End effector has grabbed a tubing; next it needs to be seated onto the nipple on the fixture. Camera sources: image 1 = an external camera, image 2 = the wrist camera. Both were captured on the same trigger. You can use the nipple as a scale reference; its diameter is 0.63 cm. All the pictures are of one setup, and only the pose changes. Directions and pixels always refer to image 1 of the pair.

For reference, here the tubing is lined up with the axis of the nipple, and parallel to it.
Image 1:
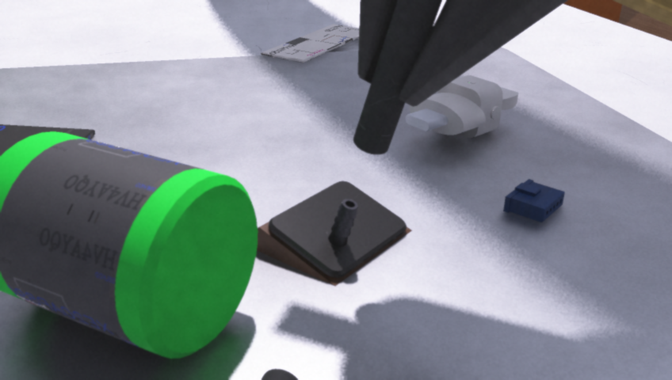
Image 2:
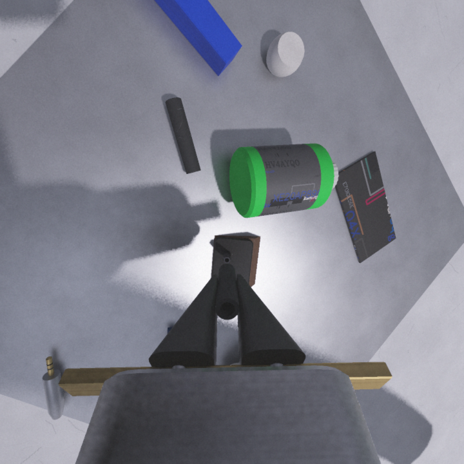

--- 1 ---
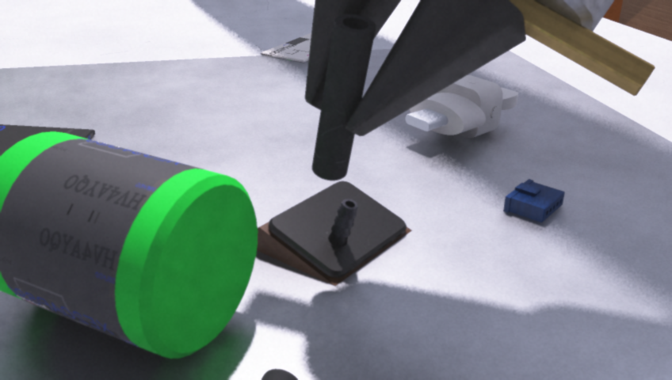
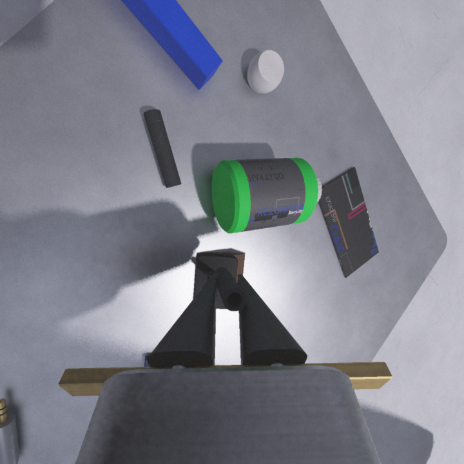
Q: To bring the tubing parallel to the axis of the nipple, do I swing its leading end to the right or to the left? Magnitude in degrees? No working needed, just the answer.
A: left, 6°

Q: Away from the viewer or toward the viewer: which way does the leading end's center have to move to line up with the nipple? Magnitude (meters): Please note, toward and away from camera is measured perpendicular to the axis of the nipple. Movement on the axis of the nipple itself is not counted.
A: away, 0.0024 m

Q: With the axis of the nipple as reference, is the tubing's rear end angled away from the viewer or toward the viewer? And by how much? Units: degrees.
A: toward, 2°

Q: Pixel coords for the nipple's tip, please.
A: (350, 204)

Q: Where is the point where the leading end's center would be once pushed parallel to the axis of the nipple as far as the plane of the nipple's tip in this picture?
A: (320, 199)

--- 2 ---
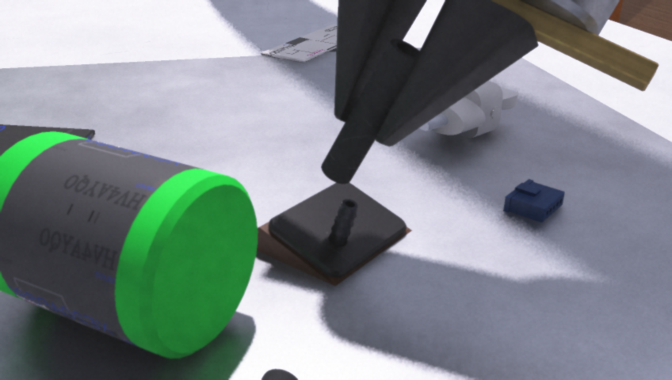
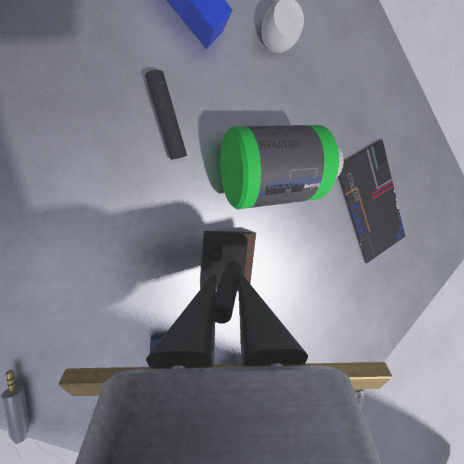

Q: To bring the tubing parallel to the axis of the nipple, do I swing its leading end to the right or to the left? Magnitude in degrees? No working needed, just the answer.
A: right, 11°

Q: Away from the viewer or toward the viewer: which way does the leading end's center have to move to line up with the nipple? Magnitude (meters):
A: toward, 0.0099 m

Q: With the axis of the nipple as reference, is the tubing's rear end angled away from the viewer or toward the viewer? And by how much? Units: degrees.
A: away, 2°

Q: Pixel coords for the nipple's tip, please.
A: (350, 204)

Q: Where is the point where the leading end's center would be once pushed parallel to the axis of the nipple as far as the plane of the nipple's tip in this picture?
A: (334, 179)

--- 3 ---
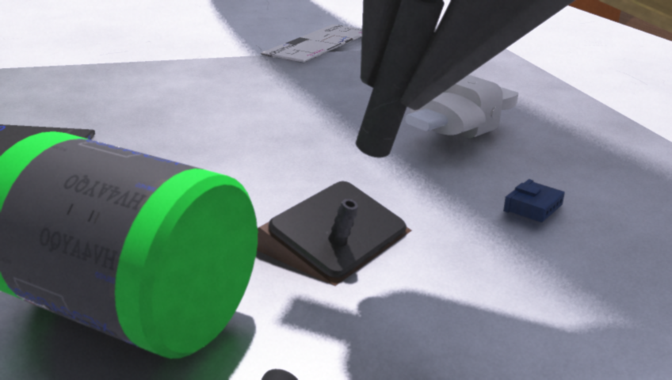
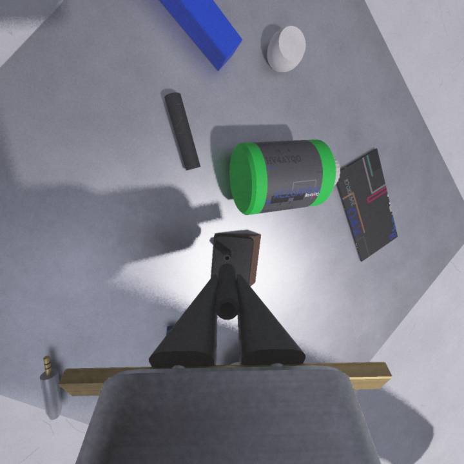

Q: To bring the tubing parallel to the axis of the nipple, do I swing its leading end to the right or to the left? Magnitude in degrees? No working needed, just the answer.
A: 0°

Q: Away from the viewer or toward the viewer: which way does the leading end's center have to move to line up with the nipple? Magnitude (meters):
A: toward, 0.0021 m

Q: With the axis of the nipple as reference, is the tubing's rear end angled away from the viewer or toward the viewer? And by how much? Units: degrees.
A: 0°

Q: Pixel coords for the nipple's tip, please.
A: (350, 204)

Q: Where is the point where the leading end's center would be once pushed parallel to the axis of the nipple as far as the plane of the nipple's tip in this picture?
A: (354, 201)
